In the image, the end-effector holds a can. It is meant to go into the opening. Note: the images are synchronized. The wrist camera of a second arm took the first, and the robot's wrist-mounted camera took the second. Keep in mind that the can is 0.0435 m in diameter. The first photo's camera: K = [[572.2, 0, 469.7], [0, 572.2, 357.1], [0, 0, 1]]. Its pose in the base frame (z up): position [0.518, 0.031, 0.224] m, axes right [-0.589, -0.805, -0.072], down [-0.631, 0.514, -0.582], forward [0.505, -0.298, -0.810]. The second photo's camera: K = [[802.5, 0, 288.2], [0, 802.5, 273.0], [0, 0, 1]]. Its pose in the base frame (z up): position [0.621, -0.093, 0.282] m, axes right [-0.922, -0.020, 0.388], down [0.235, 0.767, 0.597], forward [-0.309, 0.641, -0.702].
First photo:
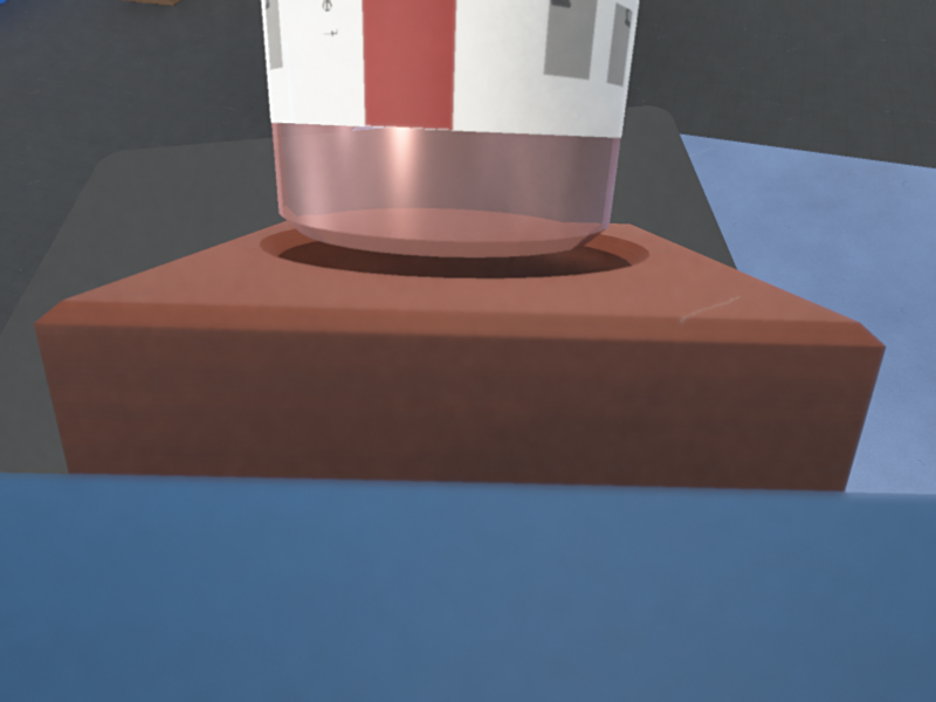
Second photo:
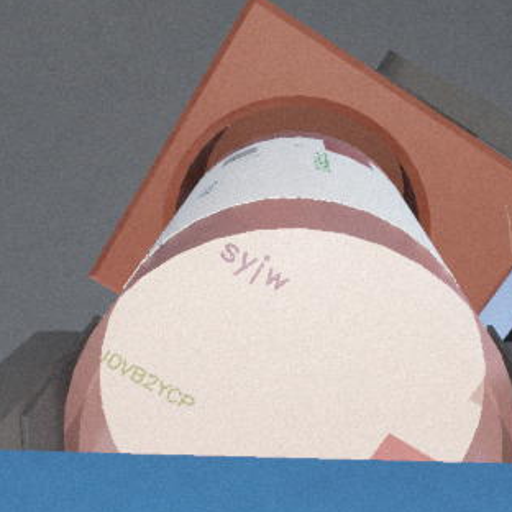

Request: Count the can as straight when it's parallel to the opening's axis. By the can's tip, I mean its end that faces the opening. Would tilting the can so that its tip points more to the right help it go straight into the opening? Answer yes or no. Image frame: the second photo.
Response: yes

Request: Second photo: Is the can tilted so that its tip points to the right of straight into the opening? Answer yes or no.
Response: no

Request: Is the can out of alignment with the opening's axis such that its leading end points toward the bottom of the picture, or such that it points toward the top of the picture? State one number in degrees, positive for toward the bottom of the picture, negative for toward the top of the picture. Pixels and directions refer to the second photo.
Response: -1

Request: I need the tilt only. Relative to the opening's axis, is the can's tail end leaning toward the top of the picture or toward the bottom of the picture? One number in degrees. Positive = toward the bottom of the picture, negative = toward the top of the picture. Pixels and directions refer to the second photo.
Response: 1

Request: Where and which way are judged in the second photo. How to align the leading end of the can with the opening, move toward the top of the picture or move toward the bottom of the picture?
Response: up

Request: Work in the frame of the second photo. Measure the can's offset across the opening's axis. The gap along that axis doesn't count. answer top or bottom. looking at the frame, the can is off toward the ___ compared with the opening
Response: bottom
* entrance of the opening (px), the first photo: (456, 240)
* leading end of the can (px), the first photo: (446, 227)
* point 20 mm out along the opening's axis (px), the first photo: (459, 83)
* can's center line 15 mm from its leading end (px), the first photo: (449, 108)
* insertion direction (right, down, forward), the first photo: [-0.03, 0.94, 0.33]
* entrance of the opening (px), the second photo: (295, 232)
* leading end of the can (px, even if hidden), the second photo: (295, 243)
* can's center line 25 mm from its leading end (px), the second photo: (294, 281)
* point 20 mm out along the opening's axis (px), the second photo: (290, 258)
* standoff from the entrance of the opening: 1.9 mm
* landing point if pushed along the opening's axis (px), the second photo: (295, 241)
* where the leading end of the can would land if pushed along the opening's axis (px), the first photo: (446, 241)
